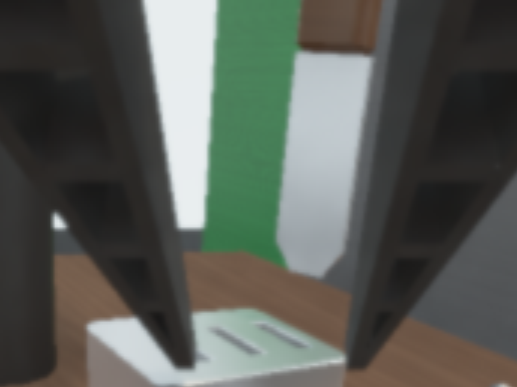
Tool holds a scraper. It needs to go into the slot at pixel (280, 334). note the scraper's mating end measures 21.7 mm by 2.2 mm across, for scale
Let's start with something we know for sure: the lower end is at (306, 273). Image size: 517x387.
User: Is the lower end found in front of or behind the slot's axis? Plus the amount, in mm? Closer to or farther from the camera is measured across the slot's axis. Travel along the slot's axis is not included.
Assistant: Can't tell exactly from this view: probably between 6.0 mm in front and 7.0 mm behind. I'd look again from closer, or from another side.
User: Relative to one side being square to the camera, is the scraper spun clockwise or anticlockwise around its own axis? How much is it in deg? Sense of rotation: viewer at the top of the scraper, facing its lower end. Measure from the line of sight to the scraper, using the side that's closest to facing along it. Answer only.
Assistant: clockwise, 29°
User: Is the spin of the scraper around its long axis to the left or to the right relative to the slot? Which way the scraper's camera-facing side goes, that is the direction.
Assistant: right
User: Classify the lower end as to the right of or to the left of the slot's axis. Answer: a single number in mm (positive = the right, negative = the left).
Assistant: +5.3
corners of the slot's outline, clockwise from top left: (251, 322), (264, 321), (312, 346), (298, 347)
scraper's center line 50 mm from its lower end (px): (330, 83)
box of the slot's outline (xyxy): [251, 321, 312, 347]
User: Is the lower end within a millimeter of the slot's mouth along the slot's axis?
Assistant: no
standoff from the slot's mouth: 18.0 mm
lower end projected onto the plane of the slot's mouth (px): (298, 332)
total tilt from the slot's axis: 0°
